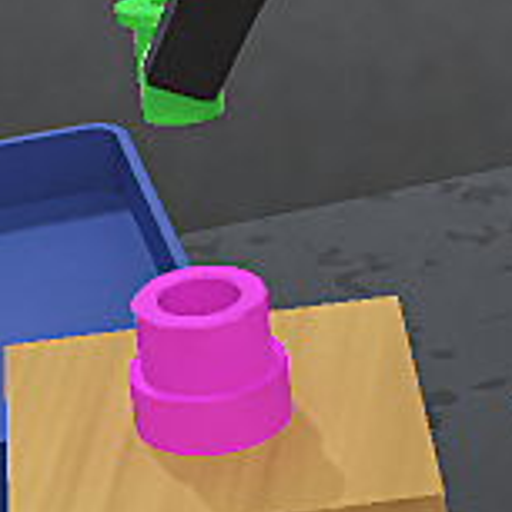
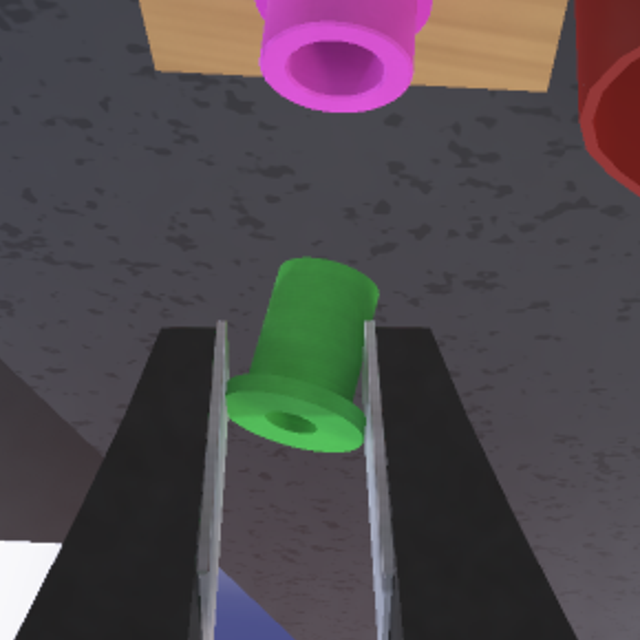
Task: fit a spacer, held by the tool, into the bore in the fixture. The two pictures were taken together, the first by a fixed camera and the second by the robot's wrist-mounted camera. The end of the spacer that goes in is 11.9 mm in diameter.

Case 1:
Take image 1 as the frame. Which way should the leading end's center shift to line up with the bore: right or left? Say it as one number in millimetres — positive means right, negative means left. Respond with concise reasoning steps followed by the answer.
Leading end at (184, 113), bore at (198, 295)
Gap along the axis ≈ 30.9 mm
Pushed straight in, it lands at (207, 299)
Its miss has a component of 7.9 px right
Scale that way ≈ 6.69 px/mm
Offset = 7.9 / 6.69 = 1.2 mm
Final answer: -1.2

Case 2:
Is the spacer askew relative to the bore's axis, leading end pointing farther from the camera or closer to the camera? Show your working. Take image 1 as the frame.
If it were straight, the spacer would be seen about 66° from end-on
It's seen about 75° from end-on
Its tail end leans 75 - 66 = 9° farther from the camera, so its leading end points closer to the camera
Final answer: closer

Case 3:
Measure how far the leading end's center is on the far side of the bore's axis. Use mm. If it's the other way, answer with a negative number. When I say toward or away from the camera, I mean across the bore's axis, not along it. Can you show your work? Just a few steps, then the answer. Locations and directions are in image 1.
Image 1: leading end at (184, 113), bore at (198, 295)
Image 2: leading end at (328, 283), bore at (335, 71)
Let g be the gap along the axis, d the offset away from image 1's camera, and s the offset to the right in image 1
s ≈ 1.2 mm
In image 1 it looks 26.8 mm out along the axis: 0.89 g + 0.46 d = 26.8
In image 2 it looks 1.5 mm across the axis (right is positive): -1.0 d - 0.07 s = 1.5
Solving: g = 30.9 mm, d = -1.6 mm
Final answer: -1.6

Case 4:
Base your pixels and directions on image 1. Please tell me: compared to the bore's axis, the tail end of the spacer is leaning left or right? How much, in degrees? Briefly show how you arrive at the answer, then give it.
Leading end at (184, 113)
10 mm back along its center line: (176, 47)
If it were straight, that would be at (176, 51)
The difference has a component of 0.0 px right
At about 6.89 px/mm, that's 0.0 / 6.89 = 0.0 mm
Its tail end leans asin(0.0 / 10) = 0° that way
Final answer: 0 degrees

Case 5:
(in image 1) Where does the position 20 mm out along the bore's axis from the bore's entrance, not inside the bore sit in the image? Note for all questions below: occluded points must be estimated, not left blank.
(184, 176)

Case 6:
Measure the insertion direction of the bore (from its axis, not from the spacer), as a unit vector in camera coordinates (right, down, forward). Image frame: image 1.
[0.09, 0.92, 0.39]

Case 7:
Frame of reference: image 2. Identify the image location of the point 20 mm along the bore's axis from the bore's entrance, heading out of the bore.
(323, 205)

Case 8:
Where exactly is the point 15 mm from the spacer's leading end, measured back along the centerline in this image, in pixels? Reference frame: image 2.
(296, 404)

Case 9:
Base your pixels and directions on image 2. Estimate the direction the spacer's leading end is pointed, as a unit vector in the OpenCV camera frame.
[0.25, -0.82, 0.52]

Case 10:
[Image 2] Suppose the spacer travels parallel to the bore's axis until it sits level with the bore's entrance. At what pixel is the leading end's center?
(348, 66)

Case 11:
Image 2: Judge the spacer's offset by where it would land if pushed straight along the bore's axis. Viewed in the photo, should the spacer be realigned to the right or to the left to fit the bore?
Left

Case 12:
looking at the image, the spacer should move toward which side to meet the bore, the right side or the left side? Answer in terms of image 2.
the left side
